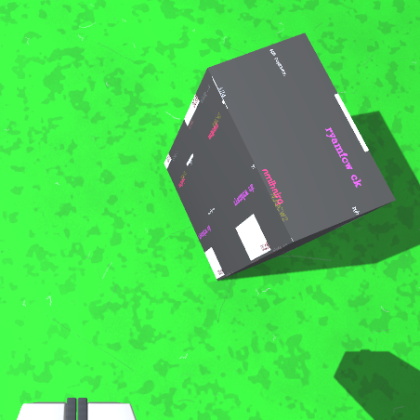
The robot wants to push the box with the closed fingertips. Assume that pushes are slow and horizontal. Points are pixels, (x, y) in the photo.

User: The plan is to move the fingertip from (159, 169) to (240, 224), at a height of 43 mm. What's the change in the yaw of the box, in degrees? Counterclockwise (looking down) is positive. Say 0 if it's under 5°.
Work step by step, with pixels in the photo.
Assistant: In the photo, it goes mostly right.
The center of mass is at (254, 177). Projected to the push's height, it's at (250, 181).
The push's line passes below the center of mass.
Pushing right, below the center of mass, turns it counterclockwise.
Answer: 19
